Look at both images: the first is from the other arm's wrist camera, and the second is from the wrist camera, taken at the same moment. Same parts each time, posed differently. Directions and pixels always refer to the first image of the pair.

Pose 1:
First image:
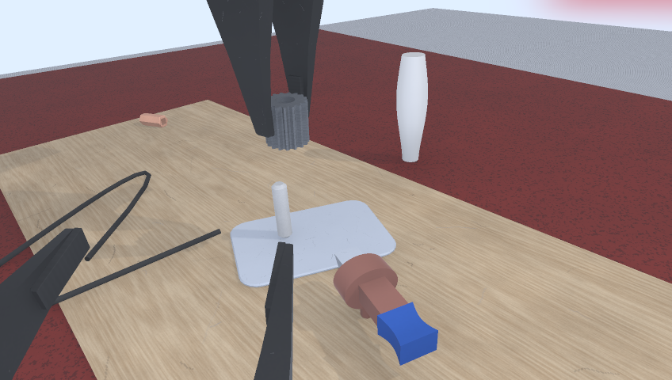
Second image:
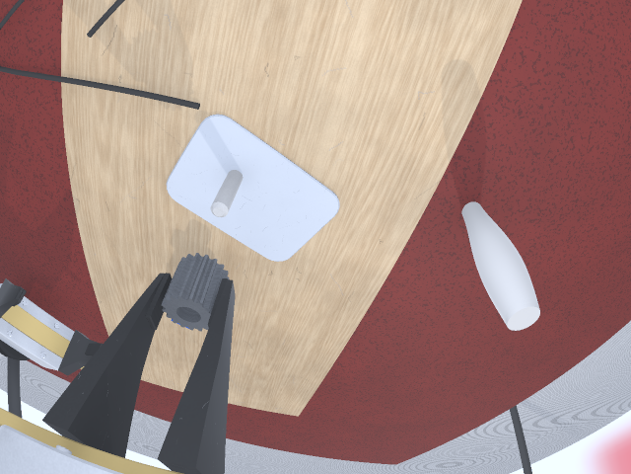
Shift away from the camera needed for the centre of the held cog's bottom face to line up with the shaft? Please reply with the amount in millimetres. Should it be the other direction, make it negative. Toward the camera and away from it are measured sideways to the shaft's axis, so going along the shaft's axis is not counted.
8.7
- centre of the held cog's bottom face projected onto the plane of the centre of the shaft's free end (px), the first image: (293, 188)
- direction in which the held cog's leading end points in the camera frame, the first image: [0.01, 0.86, 0.52]

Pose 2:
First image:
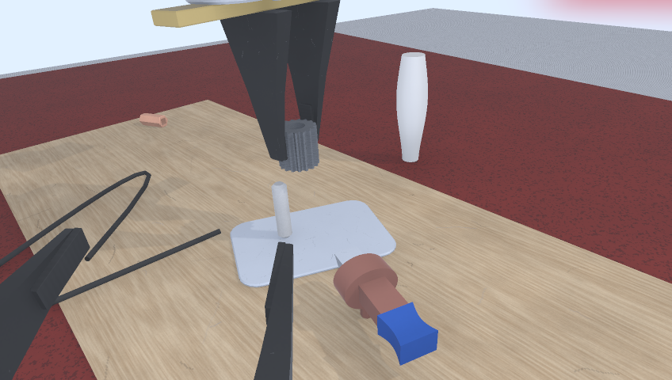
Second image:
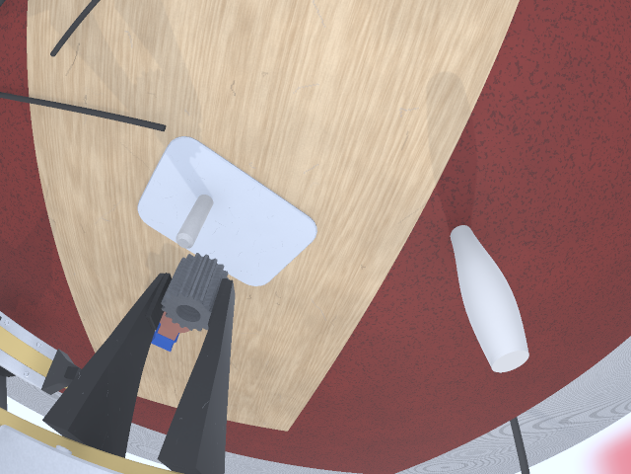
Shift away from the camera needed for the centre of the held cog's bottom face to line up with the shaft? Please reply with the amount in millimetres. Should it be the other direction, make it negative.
-3.0
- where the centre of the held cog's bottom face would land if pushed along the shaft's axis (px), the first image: (301, 178)
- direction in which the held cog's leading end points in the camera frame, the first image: [0.05, 0.88, 0.48]

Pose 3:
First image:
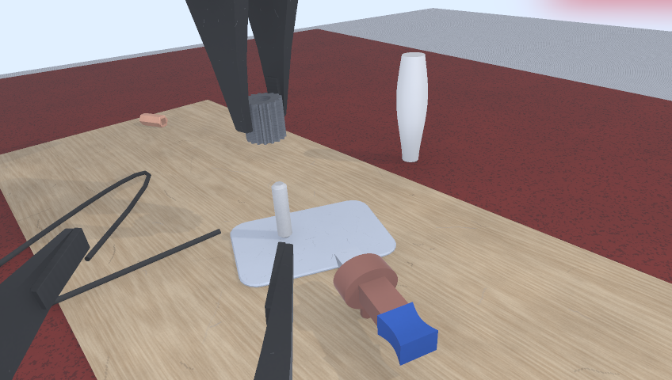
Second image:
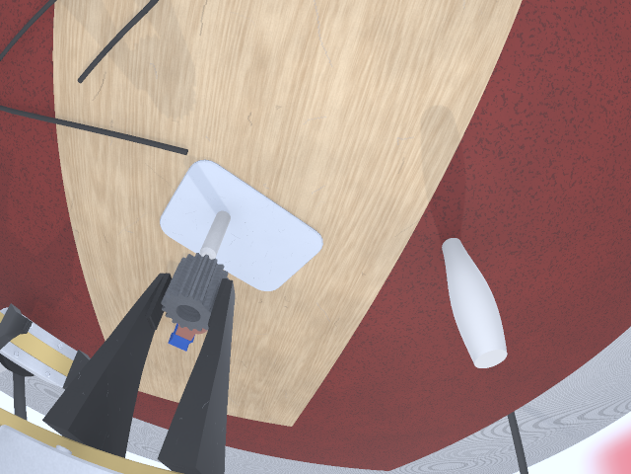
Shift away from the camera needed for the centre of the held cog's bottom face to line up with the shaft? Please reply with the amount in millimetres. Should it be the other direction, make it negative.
-14.1
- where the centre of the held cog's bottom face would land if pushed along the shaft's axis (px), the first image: (271, 174)
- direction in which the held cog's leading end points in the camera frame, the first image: [0.05, 0.88, 0.48]
